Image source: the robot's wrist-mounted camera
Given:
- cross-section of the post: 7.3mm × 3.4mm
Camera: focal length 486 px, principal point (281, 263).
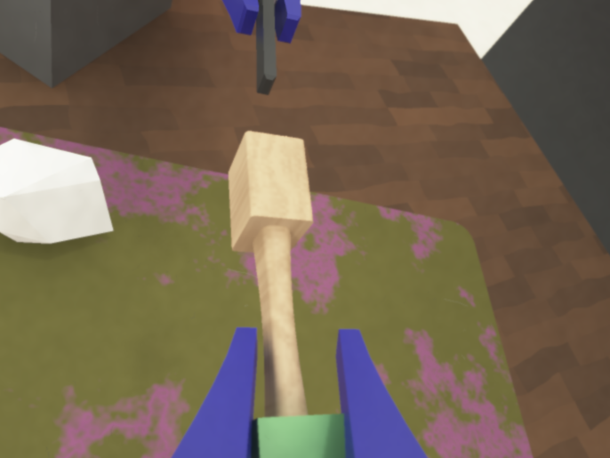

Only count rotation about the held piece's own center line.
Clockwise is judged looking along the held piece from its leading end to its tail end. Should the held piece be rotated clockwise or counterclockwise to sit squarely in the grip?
clockwise
